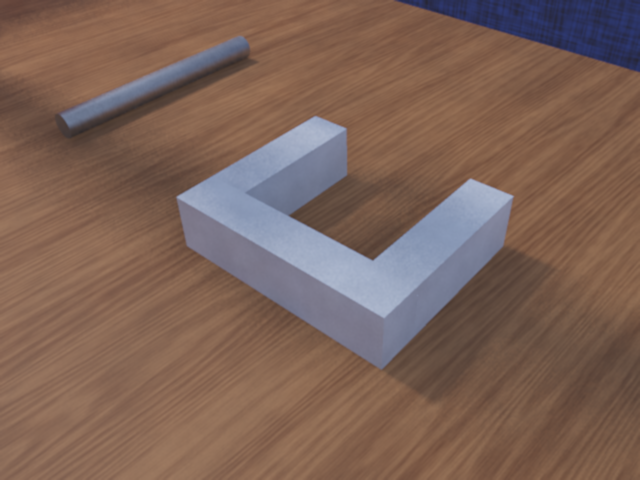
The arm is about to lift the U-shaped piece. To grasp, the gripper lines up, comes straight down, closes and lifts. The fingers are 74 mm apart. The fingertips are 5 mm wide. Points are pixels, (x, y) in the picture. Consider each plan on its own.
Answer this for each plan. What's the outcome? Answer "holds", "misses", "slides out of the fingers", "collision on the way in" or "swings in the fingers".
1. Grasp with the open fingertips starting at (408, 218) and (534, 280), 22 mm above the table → holds
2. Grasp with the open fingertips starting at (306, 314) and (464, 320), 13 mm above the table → slides out of the fingers
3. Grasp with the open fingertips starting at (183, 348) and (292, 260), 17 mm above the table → collision on the way in
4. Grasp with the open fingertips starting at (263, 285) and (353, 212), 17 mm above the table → holds
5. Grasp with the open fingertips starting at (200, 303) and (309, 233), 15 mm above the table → holds
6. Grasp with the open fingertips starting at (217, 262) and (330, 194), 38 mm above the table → misses
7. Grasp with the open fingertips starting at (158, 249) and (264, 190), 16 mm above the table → collision on the way in
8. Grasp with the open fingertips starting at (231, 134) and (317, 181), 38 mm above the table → misses
